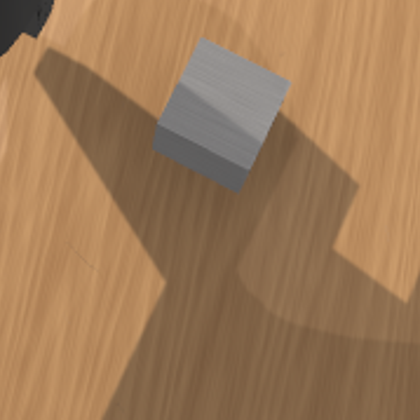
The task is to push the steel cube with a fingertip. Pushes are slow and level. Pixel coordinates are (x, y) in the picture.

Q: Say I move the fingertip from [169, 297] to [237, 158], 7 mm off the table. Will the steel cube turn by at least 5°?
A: Yes
